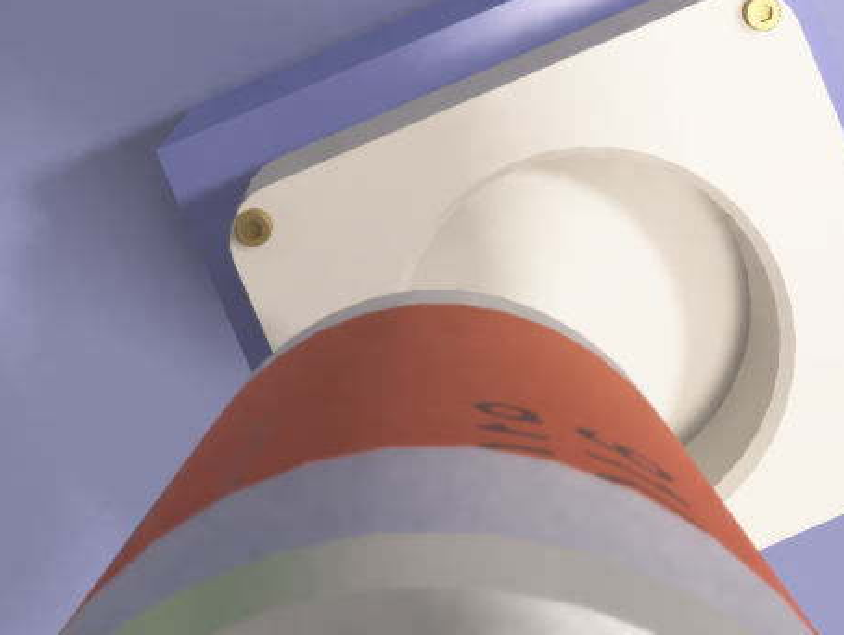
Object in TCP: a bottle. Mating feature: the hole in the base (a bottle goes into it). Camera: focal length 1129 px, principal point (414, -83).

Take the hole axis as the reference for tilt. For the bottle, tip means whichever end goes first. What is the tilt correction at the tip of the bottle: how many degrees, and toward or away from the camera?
12° toward the camera
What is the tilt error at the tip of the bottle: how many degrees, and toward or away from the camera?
12° away from the camera
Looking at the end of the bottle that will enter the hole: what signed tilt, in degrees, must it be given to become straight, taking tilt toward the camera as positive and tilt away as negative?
12°
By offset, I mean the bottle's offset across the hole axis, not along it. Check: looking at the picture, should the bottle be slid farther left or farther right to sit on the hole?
Farther right
